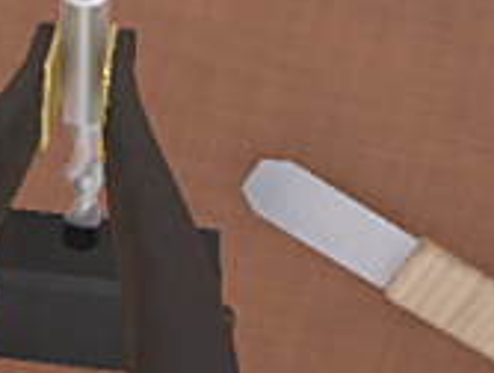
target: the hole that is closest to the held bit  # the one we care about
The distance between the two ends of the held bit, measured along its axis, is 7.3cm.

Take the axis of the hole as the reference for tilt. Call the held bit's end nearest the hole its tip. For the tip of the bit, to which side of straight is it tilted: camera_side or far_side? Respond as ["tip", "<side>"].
["tip", "far_side"]

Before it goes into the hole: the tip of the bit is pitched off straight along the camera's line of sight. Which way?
Away from the lens

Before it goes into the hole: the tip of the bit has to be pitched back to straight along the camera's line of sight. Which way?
Toward the lens

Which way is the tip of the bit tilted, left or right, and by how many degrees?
Right, 2.3 degrees

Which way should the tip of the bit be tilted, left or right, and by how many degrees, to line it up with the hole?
Left, 2.3 degrees

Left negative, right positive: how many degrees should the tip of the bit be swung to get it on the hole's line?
-2.3°
